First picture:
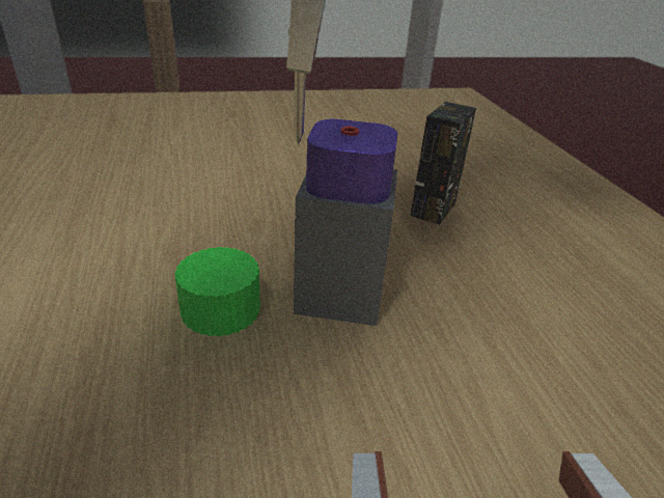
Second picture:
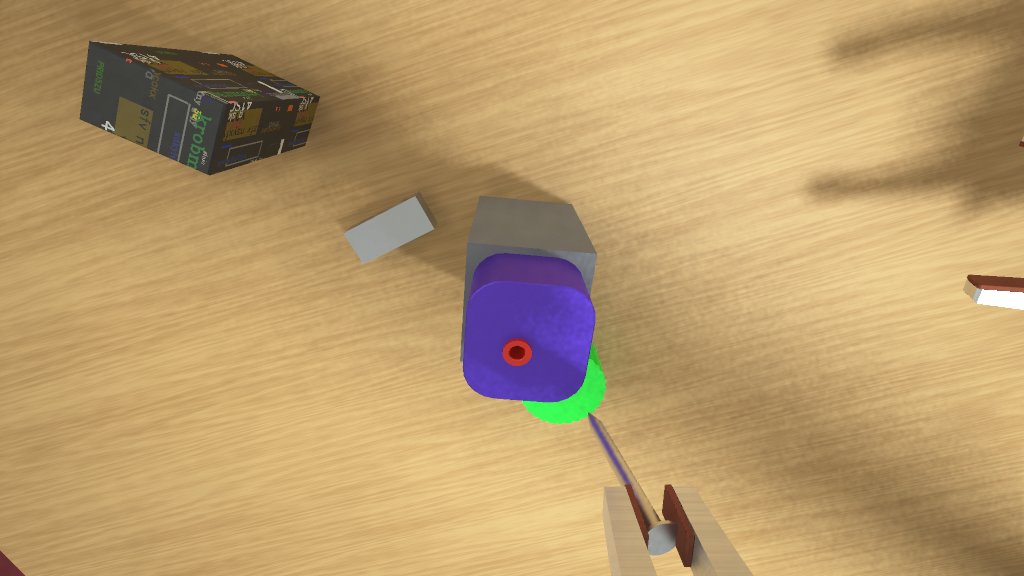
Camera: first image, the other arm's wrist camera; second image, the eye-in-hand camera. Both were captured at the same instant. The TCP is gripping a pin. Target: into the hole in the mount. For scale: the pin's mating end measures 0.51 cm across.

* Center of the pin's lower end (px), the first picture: (298, 144)
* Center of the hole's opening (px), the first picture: (350, 129)
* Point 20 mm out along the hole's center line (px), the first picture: (352, 92)
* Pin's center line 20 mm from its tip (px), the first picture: (299, 108)
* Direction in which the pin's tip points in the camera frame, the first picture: [-0.07, 0.70, 0.71]
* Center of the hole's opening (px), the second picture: (517, 353)
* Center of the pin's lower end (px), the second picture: (588, 413)
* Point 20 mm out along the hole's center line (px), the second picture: (518, 386)
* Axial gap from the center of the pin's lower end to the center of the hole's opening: 0.2 mm
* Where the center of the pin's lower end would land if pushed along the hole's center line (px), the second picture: (588, 412)
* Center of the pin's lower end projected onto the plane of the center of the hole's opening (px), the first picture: (298, 144)
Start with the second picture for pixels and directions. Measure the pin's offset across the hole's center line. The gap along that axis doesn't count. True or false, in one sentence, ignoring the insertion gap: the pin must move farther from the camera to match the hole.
False, it must not move farther from the camera.
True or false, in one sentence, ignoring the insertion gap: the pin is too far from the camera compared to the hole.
True, it is too far from the camera.
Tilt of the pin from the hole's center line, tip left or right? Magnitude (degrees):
Left, 11°
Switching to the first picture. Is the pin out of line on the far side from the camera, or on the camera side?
On the camera side, 25.2 mm.
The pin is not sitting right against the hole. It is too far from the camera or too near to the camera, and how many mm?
Too near to the camera, by 25.2 mm.
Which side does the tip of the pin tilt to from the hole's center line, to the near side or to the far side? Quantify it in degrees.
Far side, 11°
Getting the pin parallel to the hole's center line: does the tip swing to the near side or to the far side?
Near side
